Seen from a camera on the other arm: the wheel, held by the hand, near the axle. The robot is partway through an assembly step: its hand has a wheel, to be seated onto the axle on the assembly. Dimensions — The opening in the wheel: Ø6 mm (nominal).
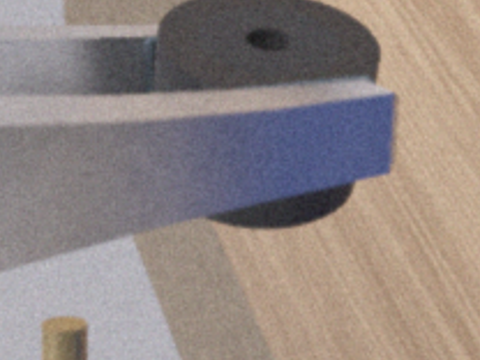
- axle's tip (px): (64, 323)
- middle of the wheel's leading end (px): (251, 170)
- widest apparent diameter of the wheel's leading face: 206 px
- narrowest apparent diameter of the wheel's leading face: 116 px
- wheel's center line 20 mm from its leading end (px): (268, 40)
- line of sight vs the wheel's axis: 56 degrees
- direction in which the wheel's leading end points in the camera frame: [-0.06, 0.79, 0.60]
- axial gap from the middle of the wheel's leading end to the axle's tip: 15 mm
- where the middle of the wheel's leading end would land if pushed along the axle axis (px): (249, 275)
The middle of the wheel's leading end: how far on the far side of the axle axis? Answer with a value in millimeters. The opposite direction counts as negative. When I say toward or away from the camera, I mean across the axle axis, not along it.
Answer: 20
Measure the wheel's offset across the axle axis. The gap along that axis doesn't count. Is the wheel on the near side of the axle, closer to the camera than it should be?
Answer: No
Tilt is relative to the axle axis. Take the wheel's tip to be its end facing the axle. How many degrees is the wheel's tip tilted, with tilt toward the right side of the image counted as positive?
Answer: -4°
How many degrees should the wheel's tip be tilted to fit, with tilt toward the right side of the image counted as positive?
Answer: 4°
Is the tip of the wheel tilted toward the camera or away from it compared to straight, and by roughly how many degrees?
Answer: Away from the camera, 23°
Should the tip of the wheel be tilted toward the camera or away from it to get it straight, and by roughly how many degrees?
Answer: Toward the camera, 23°
